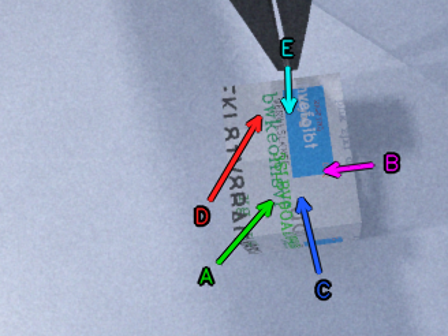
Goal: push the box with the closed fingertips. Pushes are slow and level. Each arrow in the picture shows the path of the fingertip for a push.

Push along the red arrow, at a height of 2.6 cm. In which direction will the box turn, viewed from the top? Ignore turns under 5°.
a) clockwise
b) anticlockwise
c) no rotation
a
